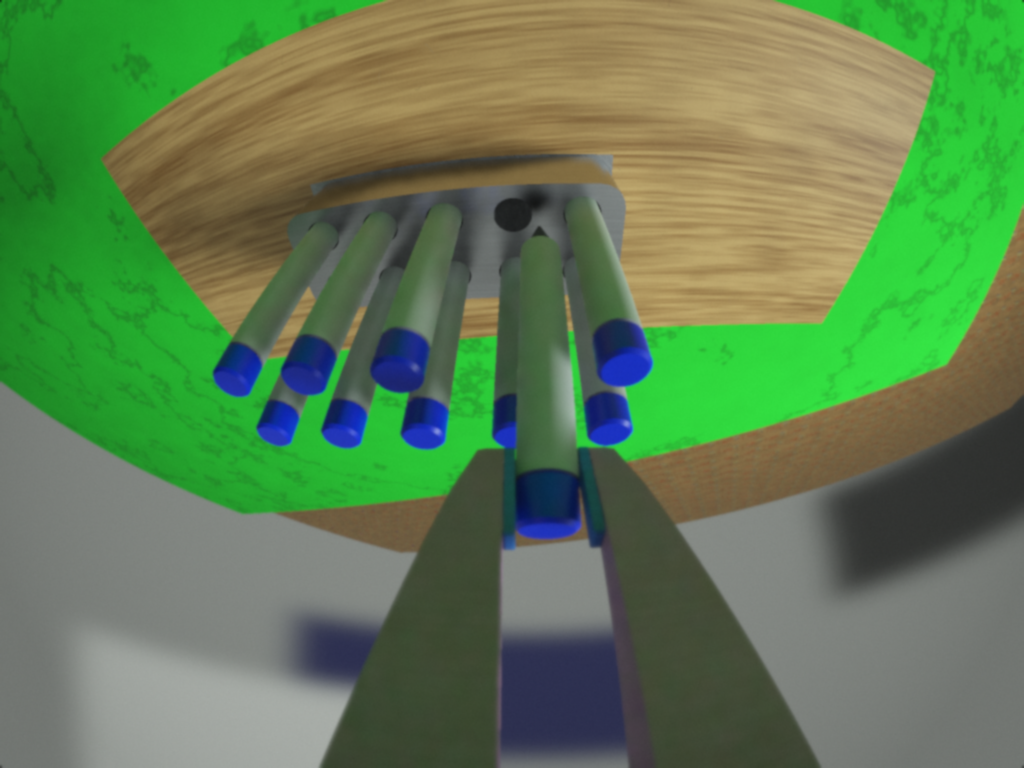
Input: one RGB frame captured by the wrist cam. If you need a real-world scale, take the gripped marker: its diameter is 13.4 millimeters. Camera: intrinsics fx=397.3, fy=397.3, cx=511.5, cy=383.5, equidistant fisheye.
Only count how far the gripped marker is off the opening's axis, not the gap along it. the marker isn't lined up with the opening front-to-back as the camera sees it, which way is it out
back, away from the camera
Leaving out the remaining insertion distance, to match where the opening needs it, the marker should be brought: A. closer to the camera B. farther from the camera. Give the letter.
A
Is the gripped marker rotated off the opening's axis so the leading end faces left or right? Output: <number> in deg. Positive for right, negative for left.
1
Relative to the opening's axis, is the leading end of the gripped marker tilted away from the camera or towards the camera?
Towards
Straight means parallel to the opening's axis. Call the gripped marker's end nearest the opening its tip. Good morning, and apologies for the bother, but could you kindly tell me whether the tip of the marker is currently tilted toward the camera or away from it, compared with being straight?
Toward
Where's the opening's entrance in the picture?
(512, 215)
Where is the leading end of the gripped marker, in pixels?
(539, 227)
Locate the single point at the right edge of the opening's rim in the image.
(532, 214)
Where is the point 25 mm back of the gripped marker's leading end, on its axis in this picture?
(541, 265)
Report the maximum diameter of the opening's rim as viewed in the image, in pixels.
39
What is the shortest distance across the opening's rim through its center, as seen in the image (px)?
34
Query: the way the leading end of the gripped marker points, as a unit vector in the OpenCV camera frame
[0.03, -0.80, 0.60]
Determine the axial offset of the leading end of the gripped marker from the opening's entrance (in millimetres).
6.9
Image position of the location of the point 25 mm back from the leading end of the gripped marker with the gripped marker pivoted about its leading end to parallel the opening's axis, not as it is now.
(542, 262)
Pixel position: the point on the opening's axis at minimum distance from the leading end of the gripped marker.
(512, 223)
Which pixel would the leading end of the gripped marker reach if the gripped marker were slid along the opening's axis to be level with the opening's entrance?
(538, 219)
